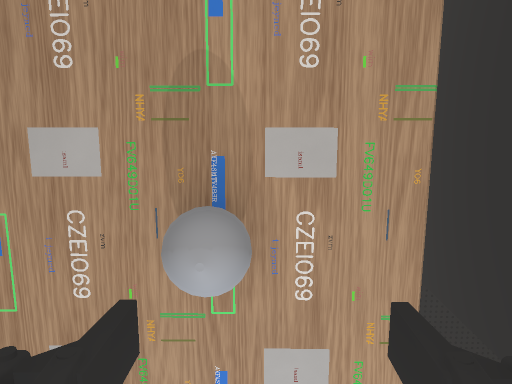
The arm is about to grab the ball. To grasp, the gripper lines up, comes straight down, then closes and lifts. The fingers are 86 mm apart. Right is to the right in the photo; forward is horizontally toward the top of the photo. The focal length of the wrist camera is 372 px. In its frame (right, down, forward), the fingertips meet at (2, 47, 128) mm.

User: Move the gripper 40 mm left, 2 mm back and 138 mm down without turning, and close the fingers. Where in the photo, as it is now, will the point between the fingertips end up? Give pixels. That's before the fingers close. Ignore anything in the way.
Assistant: (207, 227)

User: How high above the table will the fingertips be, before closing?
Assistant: 22 mm

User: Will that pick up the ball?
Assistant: Yes.

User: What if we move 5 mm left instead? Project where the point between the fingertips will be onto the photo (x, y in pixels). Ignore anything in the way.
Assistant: (246, 327)

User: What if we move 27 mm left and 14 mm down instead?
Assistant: (192, 308)
